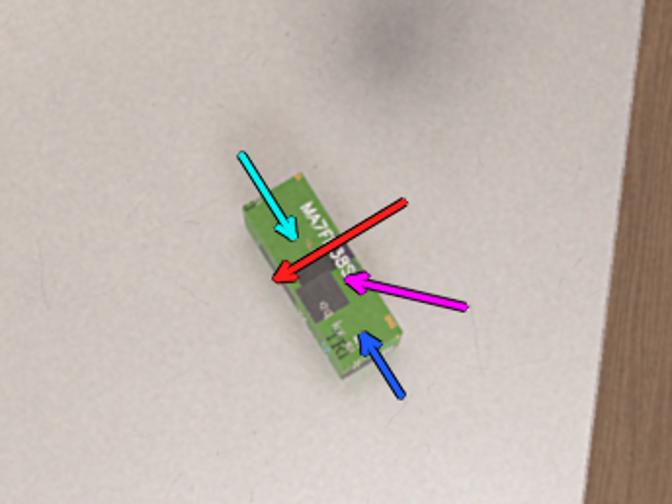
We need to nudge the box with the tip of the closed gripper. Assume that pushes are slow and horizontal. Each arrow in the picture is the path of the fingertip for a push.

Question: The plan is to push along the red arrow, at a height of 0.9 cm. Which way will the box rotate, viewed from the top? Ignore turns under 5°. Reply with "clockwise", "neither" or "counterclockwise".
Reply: counterclockwise
